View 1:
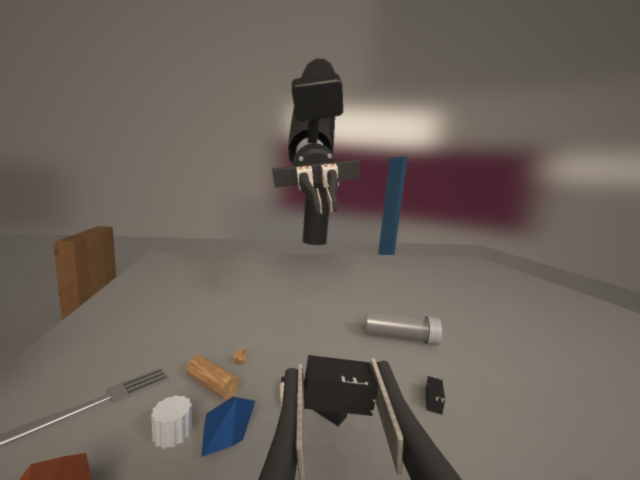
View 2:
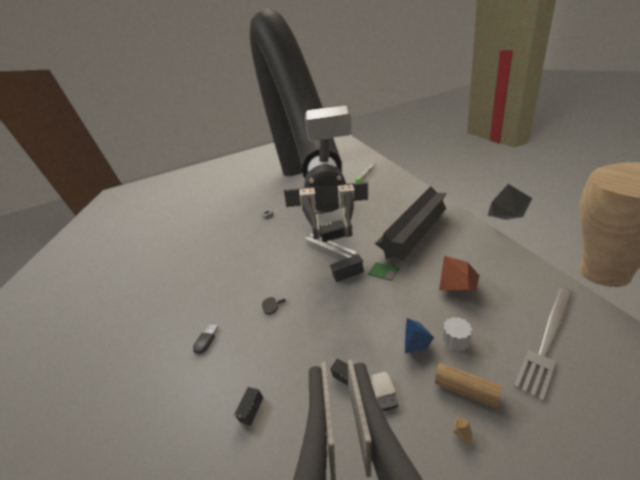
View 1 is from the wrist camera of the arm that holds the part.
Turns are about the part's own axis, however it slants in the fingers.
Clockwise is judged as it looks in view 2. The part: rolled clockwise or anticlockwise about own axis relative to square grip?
anticlockwise
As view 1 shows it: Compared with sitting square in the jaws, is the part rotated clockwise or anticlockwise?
clockwise
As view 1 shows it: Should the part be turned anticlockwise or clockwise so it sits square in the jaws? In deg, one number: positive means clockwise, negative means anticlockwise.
-12
